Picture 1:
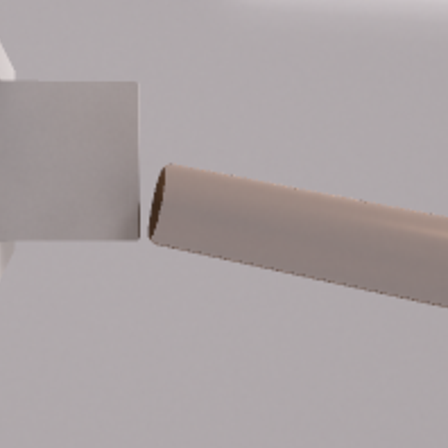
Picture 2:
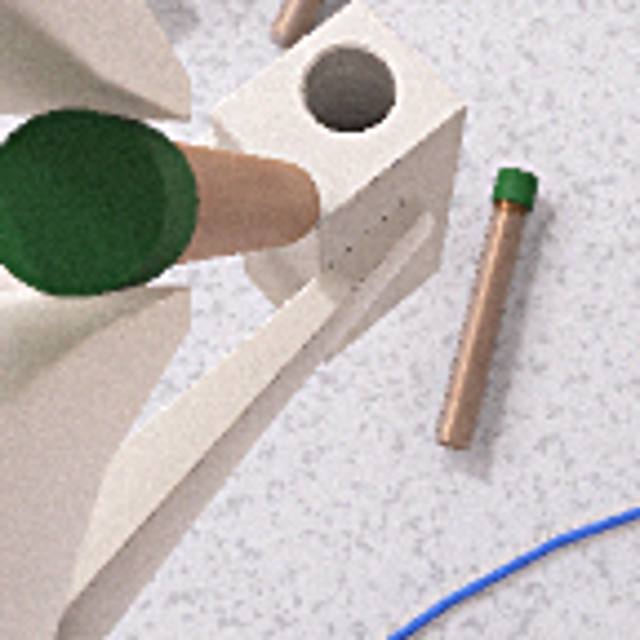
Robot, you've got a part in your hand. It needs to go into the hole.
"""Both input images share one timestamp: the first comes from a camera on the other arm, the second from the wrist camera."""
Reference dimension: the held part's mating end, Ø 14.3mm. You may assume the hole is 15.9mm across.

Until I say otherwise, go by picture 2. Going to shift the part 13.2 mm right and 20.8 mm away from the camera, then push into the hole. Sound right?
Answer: Not yet. Swing the part's tail end 8° right and 20° away from the camera, pivoting on its leading end. Then make that move, and slide it straight in.
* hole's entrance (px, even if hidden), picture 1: x=124, y=154
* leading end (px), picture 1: x=157, y=202
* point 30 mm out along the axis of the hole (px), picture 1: x=269, y=154
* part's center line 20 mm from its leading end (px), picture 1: x=273, y=226
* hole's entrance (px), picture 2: x=350, y=88
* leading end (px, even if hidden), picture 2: x=277, y=203
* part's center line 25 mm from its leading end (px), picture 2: x=249, y=203
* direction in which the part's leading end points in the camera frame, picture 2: [0.13, 0.00, 0.99]
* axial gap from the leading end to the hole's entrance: 2.5 mm
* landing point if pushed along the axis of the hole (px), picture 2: x=278, y=208
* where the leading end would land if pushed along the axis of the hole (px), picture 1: x=143, y=202
